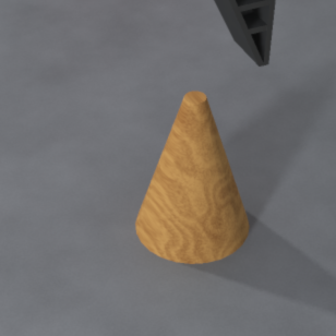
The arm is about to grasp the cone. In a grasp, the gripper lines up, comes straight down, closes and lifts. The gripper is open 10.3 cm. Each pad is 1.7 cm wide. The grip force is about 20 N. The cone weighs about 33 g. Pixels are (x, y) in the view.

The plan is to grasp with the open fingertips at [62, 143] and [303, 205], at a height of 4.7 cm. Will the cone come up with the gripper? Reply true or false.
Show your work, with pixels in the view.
Way in: clear.
Between the pads: nothing. They close 0.5 cm to the side of it.
Answer: false
